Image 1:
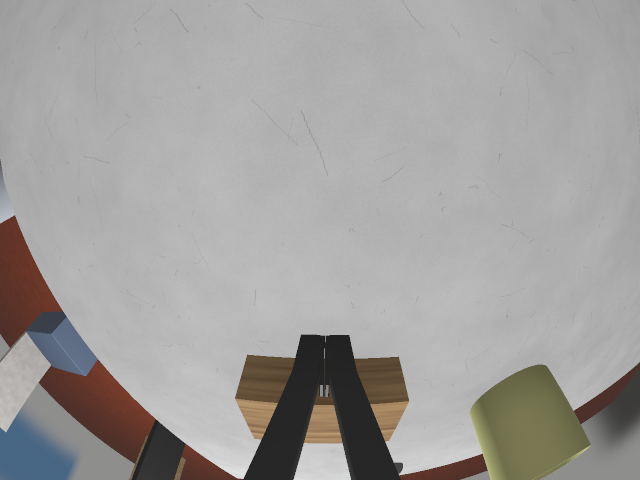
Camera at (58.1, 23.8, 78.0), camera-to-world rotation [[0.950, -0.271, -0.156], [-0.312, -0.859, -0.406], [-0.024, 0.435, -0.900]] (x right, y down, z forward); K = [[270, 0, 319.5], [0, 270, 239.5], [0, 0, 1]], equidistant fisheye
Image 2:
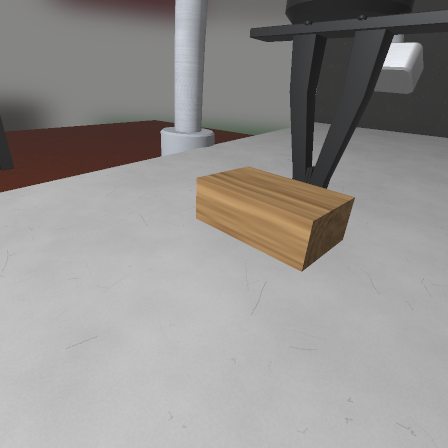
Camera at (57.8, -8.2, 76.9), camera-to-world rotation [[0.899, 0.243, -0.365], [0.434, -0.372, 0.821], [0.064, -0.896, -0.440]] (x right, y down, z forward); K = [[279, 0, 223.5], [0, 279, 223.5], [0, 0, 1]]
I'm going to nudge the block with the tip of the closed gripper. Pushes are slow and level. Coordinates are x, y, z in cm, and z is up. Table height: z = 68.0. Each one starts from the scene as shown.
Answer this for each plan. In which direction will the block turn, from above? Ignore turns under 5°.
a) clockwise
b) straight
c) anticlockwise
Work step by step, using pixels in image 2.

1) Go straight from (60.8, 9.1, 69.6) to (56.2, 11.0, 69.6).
Center of mass: (269, 208)
Path: (390, 238) to (315, 210)
Looking along the push, its line passes 2.5 cm right of the center of mass.
Pushing on the right turns it counterclockwise.
Answer: c

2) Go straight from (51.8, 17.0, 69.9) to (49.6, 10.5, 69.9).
Center of mass: (269, 208)
Path: (278, 174) to (228, 188)
Looking along the push, its line passes 3.8 cm right of the center of mass.
Pushing on the right turns it counterclockwise.
Answer: c

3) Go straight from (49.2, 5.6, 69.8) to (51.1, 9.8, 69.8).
Center of mass: (269, 208)
Path: (189, 210) to (241, 197)
Looking along the push, its line passes 2.2 cm left of the center of mass.
Pushing on the left turns it clockwise.
Answer: a

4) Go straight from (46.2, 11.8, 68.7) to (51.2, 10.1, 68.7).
Center of mass: (269, 208)
Path: (197, 190) to (243, 209)
The line of the push goes through the center of mass.
That leaves almost no lever to turn it.
Answer: b

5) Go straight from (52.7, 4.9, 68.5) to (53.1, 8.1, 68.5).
Center of mass: (269, 208)
Path: (233, 248) to (257, 228)
Looking along the push, its line passes 0.1 cm left of the center of mass.
That leaves almost no lever to turn it.
Answer: b

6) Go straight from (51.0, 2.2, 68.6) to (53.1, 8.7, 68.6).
Center of mass: (269, 208)
Path: (183, 260) to (262, 223)
The line of the push goes through the center of mass.
That leaves almost no lever to turn it.
Answer: b

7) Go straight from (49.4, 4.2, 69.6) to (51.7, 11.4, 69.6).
Center of mass: (269, 208)
Path: (179, 222) to (257, 195)
Looking along the push, its line passes 2.1 cm left of the center of mass.
Pushing on the left turns it clockwise.
Answer: a

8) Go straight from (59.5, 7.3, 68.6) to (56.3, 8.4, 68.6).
Center of mass: (269, 208)
Path: (360, 261) to (307, 238)
Looking along the push, its line passes 0.1 cm left of the center of mass.
That leaves almost no lever to turn it.
Answer: b
